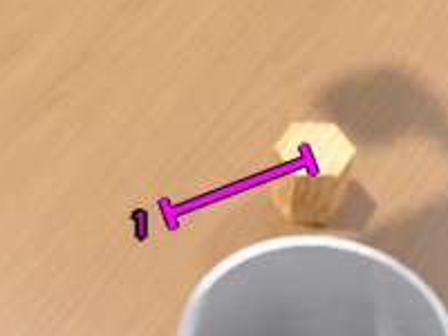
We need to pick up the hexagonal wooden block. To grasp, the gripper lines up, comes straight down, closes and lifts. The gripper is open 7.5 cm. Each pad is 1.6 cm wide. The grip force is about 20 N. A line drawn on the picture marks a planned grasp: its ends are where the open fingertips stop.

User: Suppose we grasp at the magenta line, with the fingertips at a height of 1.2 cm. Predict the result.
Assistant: A finger hits the hexagonal wooden block on the way in.
